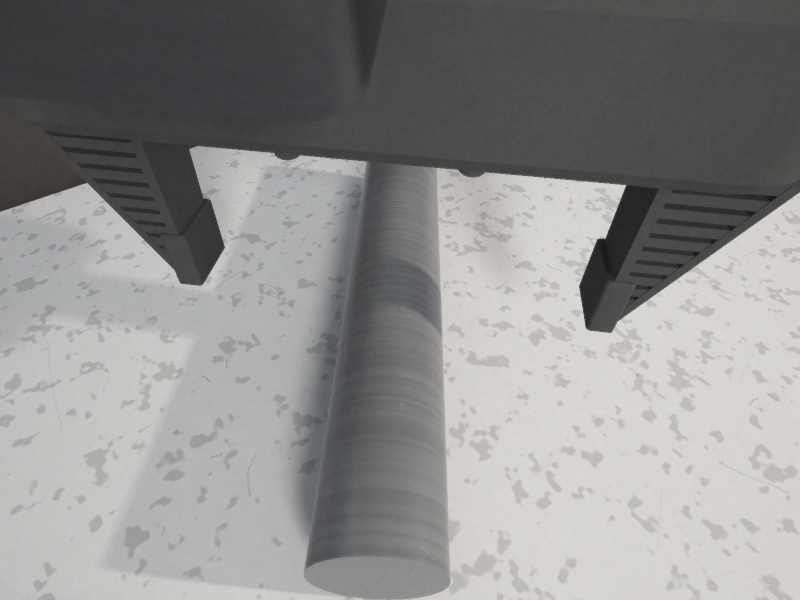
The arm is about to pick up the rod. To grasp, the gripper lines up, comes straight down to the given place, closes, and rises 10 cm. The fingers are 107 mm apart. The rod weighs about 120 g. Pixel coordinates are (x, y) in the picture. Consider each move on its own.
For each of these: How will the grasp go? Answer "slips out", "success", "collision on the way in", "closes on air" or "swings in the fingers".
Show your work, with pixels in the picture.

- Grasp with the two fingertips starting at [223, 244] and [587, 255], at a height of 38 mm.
Way in: clear.
Between the pads: nothing. They close 7 mm short of it.
Answer: closes on air

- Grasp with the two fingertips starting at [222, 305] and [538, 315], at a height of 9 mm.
Way in: clear.
The fingers overlap it by 22 mm from their tips.
Width at the pads: 31 mm
Once gripped, the pads press on it head-on.
Weight: about 120 g
Center of mass: [393, 295], 1 mm horizontally from the middle of where it's gripped
The pads can hold that.
Answer: success

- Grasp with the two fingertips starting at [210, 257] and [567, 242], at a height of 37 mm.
Way in: clear.
Between the pads: nothing. They close 5 mm short of it.
Answer: closes on air
